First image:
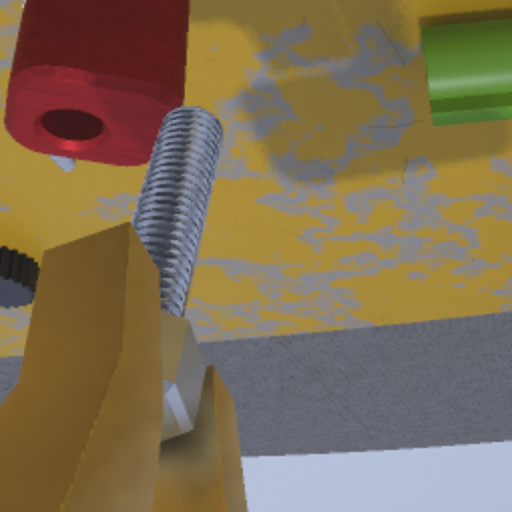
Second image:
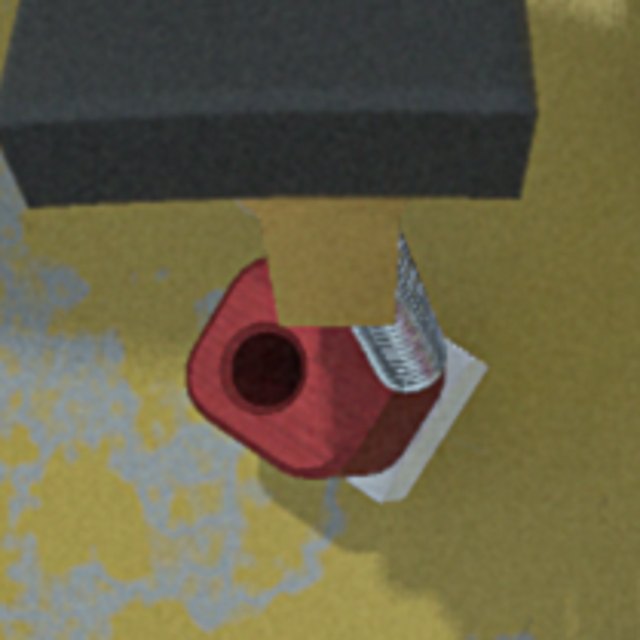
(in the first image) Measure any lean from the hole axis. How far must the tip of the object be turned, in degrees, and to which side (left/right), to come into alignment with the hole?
9 degrees, left
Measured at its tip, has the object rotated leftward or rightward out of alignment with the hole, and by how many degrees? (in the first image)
Rightward, 9°
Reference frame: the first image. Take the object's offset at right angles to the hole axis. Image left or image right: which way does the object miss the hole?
Image right
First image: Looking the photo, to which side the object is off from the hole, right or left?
Right
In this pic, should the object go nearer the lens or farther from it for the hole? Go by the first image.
Farther
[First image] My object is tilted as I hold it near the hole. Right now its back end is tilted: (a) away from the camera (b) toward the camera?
b
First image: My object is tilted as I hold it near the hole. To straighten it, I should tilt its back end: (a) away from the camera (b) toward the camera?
a
